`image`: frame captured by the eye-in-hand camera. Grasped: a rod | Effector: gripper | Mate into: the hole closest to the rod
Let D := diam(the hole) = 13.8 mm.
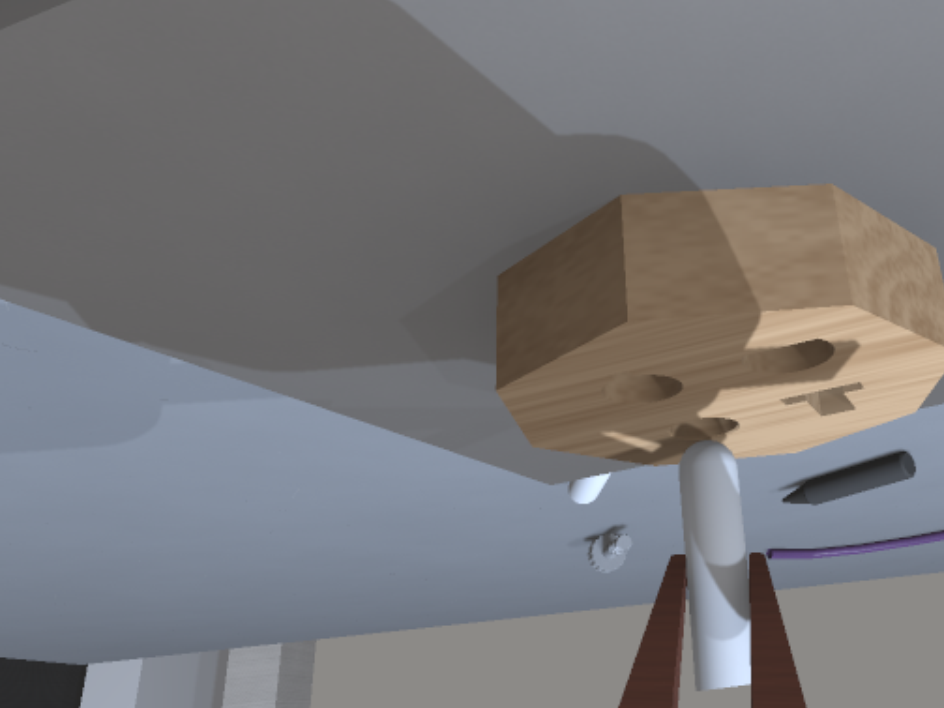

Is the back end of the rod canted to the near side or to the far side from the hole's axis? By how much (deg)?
Far side, 2°

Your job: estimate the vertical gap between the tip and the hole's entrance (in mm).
1.3 mm

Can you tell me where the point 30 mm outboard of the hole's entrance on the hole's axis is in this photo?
[717, 580]

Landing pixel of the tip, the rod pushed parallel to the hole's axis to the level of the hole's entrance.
[705, 435]

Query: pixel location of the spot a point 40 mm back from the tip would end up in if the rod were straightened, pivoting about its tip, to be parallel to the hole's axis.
[723, 645]

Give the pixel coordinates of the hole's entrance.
[704, 429]

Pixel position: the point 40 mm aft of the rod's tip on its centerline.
[723, 645]

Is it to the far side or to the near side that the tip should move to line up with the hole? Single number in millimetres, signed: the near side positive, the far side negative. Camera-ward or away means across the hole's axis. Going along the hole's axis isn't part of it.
4.6
